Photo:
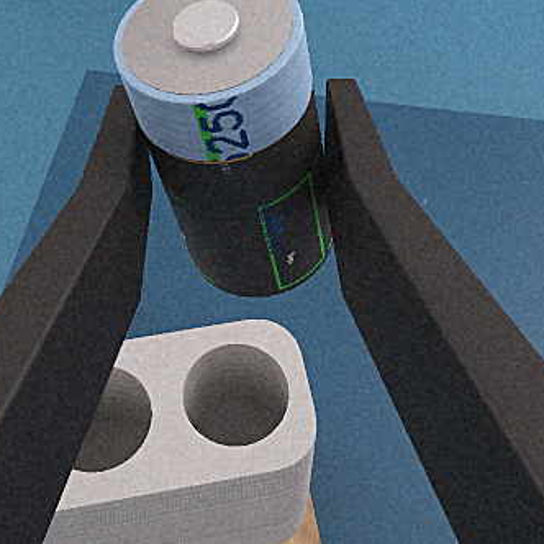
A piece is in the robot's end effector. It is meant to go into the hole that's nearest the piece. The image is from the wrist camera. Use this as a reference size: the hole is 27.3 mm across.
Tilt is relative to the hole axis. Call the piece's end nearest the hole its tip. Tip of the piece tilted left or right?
Right
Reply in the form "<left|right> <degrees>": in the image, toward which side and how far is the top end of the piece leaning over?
left 9
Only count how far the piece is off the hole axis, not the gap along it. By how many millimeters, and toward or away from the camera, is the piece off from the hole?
8.9 mm toward the camera.
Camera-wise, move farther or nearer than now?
Farther
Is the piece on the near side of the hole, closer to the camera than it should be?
Yes
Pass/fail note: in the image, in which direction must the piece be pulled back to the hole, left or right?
Left
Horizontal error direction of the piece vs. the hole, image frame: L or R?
R
